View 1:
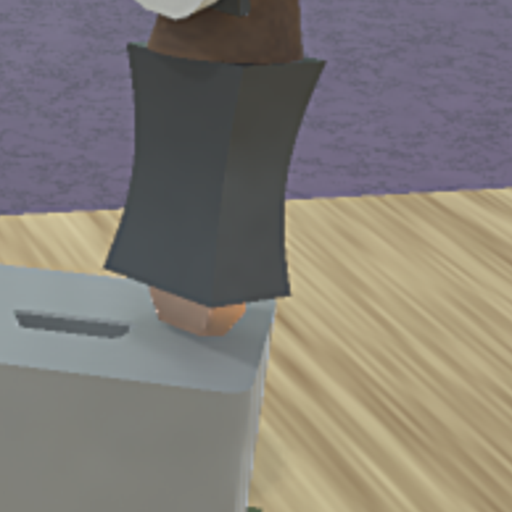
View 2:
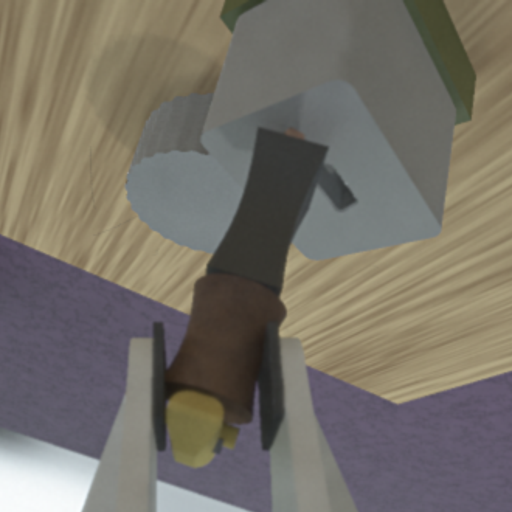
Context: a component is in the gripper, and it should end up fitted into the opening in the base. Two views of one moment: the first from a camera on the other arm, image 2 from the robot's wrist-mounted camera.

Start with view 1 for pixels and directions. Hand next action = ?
Tilt the component's rear end 6 deg towards the camera, pivoting on its tip. Twist it 41 deg counterclockwise, as seen from its rear end. Shift the component 15 mm left and 2 mm away from the camera. Then slide it straight in.
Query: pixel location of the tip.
[188, 326]
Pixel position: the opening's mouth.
[71, 324]
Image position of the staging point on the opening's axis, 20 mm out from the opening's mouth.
[83, 182]
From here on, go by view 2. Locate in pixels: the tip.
[293, 146]
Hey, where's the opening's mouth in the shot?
[332, 187]
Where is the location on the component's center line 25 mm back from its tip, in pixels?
[256, 252]
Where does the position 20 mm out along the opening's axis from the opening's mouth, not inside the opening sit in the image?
[316, 265]
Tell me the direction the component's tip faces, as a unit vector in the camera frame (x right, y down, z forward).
[0.33, -0.90, 0.28]
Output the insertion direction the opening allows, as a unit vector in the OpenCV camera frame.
[0.25, -0.90, 0.36]
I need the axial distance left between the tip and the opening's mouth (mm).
2
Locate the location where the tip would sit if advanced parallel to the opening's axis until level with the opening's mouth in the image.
[295, 140]
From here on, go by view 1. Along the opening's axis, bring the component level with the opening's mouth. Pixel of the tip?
[187, 337]
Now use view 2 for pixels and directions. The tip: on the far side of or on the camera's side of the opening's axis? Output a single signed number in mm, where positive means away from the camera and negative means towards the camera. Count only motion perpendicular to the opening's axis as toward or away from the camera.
-12
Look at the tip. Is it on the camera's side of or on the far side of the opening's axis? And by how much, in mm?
12 mm to the camera's side
